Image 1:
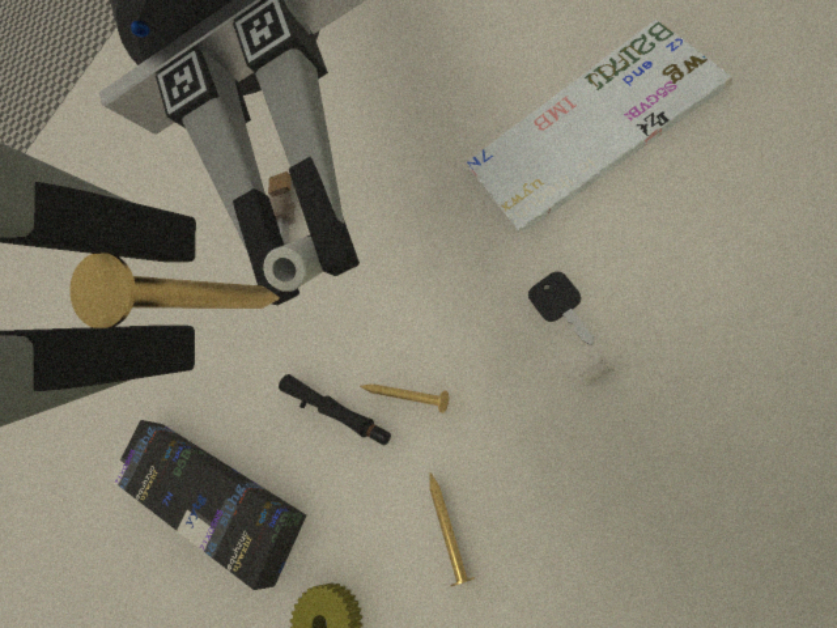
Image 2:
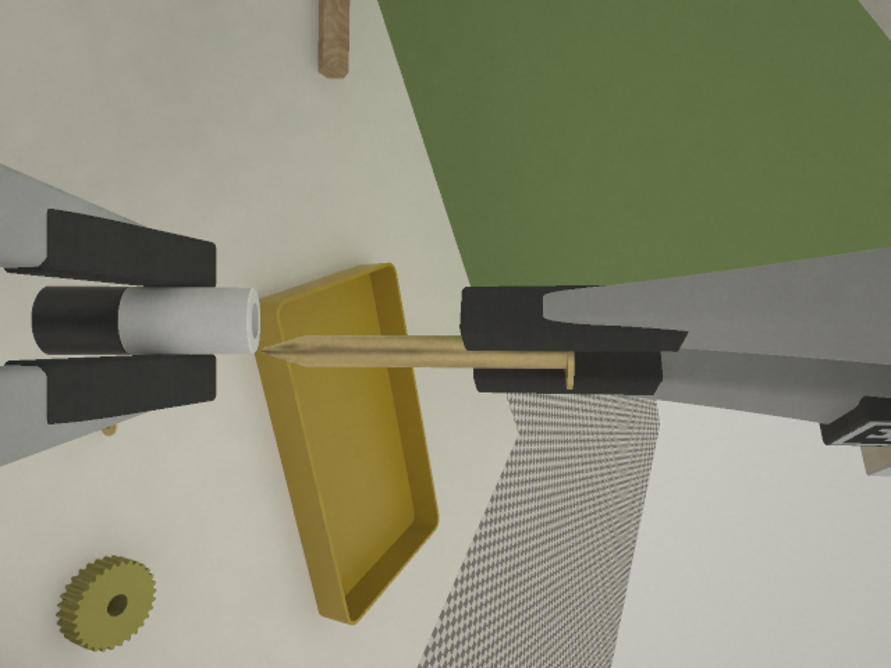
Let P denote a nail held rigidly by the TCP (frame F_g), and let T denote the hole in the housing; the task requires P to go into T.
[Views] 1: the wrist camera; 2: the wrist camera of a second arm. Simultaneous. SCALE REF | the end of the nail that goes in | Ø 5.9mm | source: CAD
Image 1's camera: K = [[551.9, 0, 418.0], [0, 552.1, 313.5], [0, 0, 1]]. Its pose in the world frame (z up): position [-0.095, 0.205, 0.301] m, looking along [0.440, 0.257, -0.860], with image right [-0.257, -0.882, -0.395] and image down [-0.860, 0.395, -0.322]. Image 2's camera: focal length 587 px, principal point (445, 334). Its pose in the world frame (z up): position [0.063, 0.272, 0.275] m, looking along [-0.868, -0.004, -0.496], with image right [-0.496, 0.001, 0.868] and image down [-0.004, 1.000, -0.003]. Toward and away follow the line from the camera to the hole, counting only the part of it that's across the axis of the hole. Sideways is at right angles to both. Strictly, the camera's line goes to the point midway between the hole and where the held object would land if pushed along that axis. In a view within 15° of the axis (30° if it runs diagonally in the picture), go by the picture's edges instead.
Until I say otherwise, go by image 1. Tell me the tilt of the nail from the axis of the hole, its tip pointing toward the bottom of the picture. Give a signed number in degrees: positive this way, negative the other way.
+17

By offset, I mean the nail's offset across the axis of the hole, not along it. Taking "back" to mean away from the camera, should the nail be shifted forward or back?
forward

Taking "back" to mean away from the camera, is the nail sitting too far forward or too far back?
too far back

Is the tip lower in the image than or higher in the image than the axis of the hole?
Lower

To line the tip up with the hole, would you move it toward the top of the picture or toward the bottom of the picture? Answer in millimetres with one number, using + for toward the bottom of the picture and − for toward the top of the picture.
-5.6
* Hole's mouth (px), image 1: (284, 269)
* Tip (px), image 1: (277, 298)
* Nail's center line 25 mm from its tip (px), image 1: (219, 295)
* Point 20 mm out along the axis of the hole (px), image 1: (250, 287)
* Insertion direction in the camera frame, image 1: [0.15, -0.27, 0.95]
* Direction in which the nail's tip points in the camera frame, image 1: [0.28, -0.01, 0.96]
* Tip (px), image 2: (262, 350)
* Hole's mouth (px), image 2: (255, 321)
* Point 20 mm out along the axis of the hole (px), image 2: (367, 321)
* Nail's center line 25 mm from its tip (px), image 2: (390, 351)
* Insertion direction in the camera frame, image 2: [-0.99, 0.00, -0.14]
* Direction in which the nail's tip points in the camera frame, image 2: [-0.99, 0.00, 0.15]
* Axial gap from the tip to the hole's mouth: 0.3 mm
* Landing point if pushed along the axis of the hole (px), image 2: (260, 350)
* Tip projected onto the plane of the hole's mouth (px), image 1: (278, 297)

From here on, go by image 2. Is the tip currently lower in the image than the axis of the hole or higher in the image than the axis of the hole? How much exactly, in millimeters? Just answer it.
5.5 mm lower

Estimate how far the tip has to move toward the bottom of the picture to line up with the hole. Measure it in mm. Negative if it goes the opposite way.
-5.5
